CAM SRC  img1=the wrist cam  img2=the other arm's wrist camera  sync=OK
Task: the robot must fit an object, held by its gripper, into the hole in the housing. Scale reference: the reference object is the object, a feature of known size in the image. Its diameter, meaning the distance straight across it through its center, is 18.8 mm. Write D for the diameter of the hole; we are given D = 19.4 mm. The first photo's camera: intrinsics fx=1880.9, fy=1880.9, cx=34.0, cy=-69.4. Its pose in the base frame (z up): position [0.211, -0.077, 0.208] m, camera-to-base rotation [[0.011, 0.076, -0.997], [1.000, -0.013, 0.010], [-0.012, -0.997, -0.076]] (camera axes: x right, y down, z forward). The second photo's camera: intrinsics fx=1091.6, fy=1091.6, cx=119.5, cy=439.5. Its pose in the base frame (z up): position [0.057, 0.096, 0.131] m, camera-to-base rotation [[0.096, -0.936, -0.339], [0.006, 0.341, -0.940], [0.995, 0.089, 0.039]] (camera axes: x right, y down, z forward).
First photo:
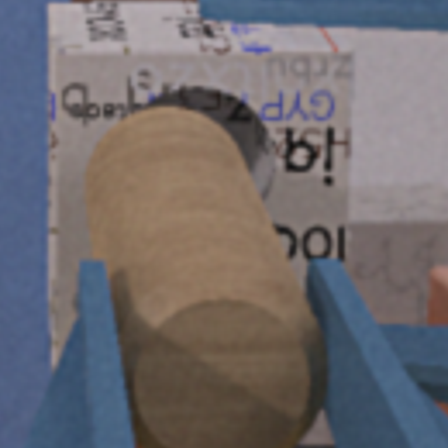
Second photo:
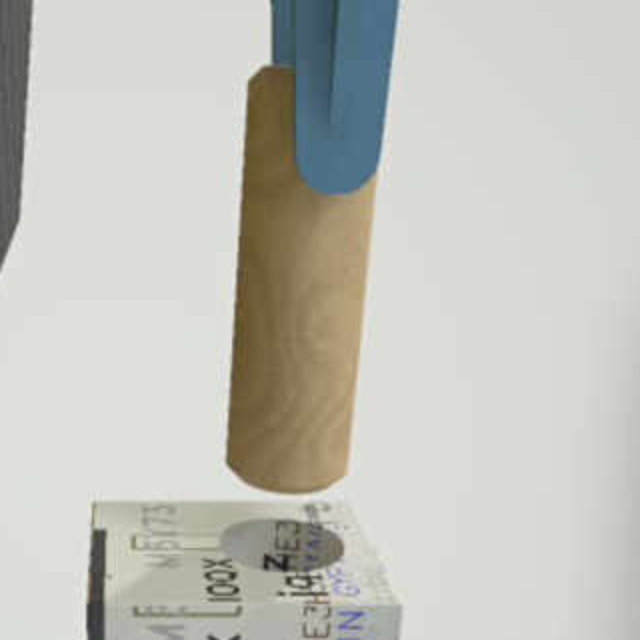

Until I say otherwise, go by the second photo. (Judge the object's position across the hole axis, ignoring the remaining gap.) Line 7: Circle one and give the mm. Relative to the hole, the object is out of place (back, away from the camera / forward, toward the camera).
Back, away from the camera, 4.6 mm

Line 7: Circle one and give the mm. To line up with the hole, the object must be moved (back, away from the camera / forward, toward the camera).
Forward, toward the camera, 4.6 mm

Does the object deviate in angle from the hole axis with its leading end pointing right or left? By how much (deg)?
left, 1 deg

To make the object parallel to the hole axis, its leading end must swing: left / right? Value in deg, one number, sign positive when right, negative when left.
1
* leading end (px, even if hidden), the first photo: (164, 181)
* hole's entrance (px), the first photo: (195, 164)
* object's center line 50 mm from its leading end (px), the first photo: (209, 339)
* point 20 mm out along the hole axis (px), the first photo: (212, 217)
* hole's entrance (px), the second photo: (280, 544)
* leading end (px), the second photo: (285, 476)
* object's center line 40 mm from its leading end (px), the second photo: (306, 214)
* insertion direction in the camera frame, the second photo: [0.00, 0.94, 0.34]
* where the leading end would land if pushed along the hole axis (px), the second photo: (282, 531)
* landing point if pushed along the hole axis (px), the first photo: (158, 158)
